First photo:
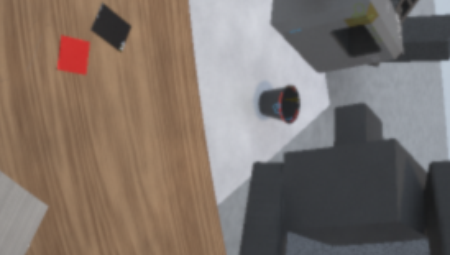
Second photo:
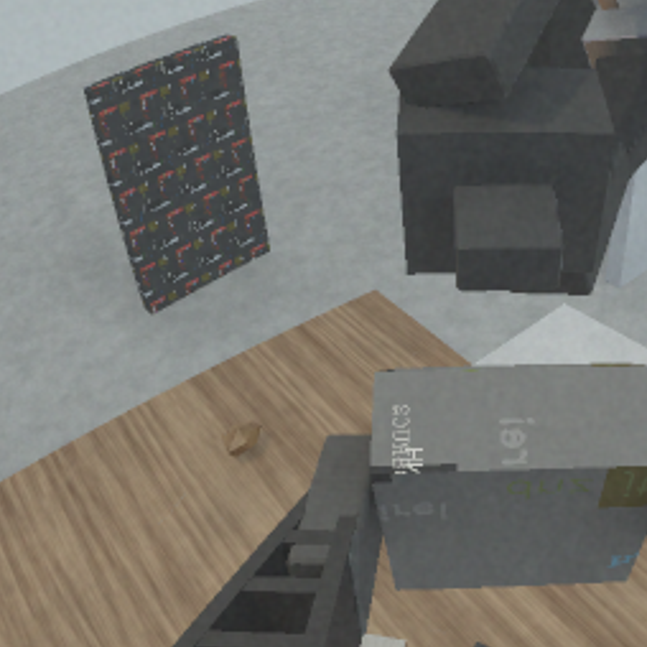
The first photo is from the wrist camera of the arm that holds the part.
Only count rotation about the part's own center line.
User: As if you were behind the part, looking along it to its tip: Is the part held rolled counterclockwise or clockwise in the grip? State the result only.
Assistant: Counterclockwise
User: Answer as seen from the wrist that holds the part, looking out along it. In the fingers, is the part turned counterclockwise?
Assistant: Yes
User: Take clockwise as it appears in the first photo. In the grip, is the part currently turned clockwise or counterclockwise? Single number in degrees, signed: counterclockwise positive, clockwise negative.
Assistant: 22
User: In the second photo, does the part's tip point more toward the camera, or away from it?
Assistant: Toward
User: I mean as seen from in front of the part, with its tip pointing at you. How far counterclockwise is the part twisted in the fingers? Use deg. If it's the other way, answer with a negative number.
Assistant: -22
